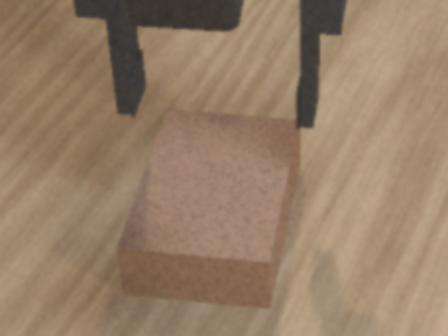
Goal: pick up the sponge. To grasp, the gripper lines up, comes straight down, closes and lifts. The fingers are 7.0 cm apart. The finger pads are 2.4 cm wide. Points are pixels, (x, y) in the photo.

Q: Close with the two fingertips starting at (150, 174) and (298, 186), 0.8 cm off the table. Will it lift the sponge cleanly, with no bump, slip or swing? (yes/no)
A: yes
